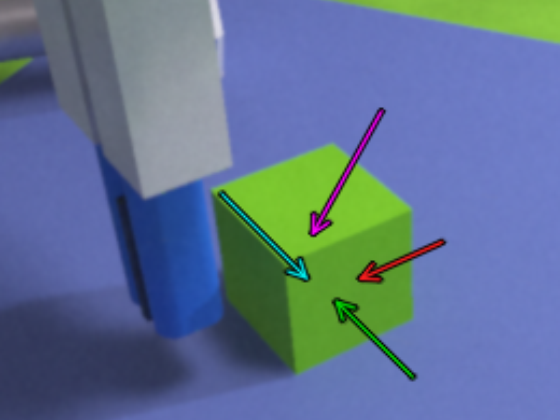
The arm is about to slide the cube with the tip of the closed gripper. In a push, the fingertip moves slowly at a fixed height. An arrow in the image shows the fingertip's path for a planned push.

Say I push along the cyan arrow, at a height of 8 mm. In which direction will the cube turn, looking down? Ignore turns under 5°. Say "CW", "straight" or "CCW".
straight
